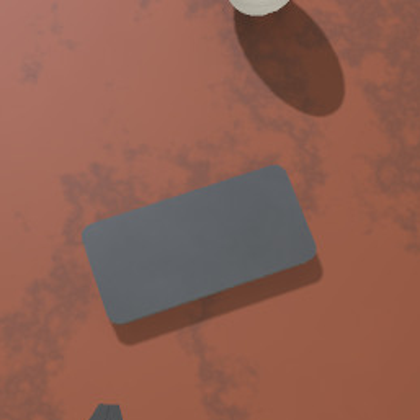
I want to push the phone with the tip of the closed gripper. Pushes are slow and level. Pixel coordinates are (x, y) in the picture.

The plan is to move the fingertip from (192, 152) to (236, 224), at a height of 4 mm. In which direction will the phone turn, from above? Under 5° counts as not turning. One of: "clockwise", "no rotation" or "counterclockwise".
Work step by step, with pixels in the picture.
In the picture, it goes mostly down.
The center of mass is at (197, 244).
The push's line passes right of the center of mass.
Pushing down, right of the center of mass, turns it clockwise.
Answer: clockwise
